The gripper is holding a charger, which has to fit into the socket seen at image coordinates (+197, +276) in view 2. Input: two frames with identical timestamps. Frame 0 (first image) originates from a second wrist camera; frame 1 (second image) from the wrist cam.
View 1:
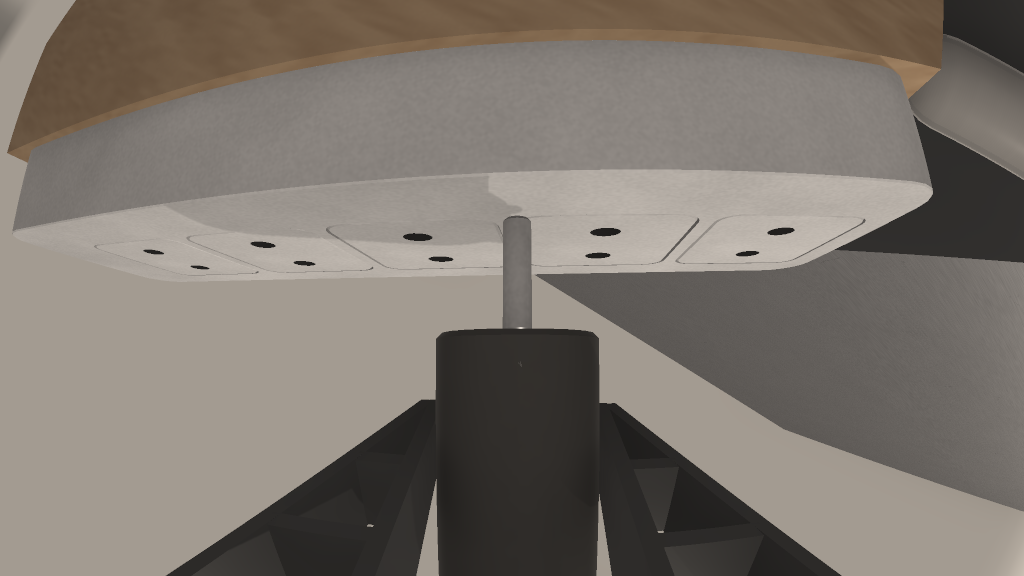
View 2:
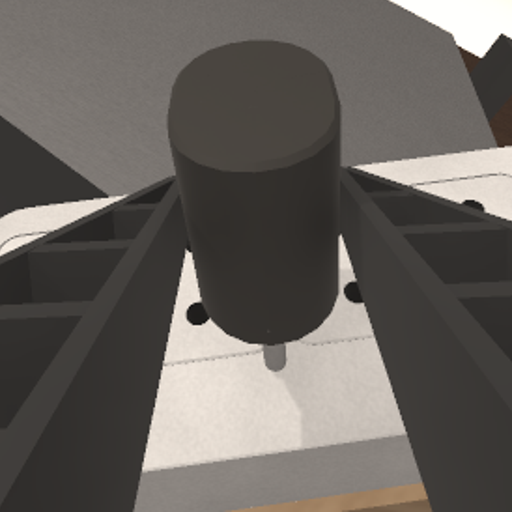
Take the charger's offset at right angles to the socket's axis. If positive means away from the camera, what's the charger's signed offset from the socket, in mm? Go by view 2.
-14 mm

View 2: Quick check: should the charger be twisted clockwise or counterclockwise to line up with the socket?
counterclockwise

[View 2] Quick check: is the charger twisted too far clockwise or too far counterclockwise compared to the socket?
clockwise

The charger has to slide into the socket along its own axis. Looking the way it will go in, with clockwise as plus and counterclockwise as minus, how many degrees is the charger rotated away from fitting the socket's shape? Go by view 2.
+5°

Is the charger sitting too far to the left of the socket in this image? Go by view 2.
No
